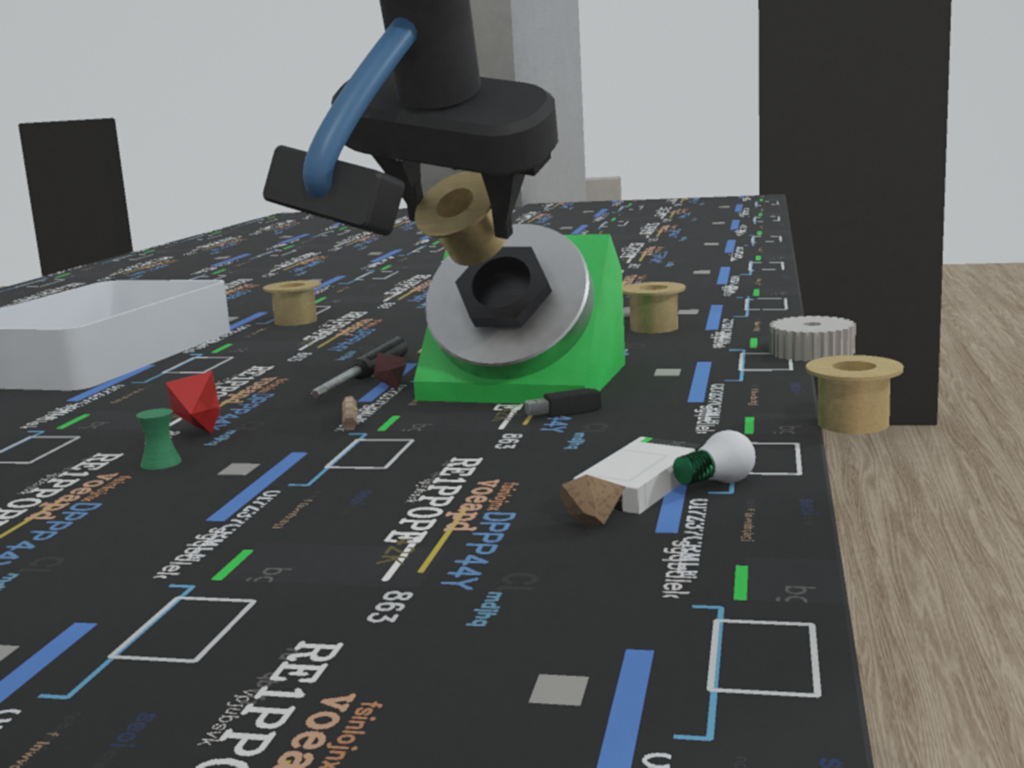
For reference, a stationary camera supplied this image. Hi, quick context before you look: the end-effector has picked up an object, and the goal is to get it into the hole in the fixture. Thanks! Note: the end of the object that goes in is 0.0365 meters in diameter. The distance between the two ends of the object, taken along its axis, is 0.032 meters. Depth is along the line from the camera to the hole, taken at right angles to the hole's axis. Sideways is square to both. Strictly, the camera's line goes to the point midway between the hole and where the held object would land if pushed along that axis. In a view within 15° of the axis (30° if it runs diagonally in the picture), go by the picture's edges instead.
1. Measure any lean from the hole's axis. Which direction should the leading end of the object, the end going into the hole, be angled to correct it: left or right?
left
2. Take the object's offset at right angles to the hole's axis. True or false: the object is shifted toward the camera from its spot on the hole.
True
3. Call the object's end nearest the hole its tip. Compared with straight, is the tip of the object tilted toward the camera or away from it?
The tip is tilted 11° toward the camera.
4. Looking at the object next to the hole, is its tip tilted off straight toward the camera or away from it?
Its tip is tilted off toward the camera.
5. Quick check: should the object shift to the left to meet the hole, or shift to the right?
It should shift to the right.
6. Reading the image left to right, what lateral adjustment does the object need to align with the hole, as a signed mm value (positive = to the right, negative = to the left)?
+2 mm
